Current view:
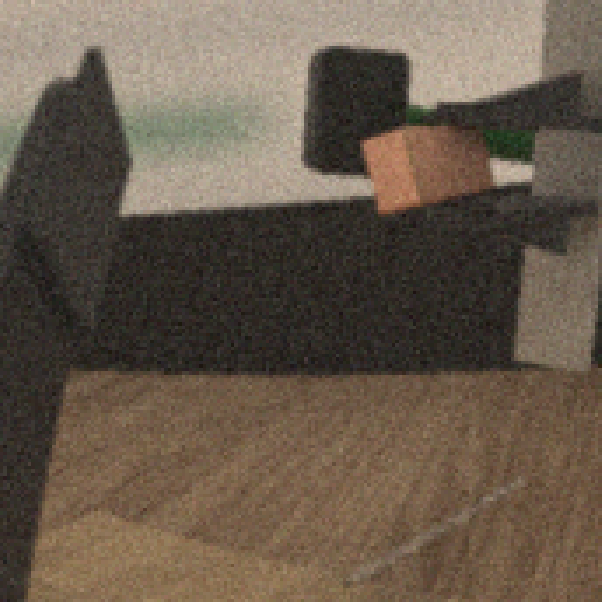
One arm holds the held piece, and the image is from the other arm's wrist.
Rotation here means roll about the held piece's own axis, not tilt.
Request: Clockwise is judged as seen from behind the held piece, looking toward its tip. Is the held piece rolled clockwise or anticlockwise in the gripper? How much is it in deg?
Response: clockwise, 19.9°

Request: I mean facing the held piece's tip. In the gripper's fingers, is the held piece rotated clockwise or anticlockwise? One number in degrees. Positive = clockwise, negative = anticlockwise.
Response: -19.9

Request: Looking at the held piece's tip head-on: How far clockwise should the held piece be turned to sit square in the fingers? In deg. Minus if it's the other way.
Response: 19.9

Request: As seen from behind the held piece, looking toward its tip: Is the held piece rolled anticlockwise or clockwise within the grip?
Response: clockwise
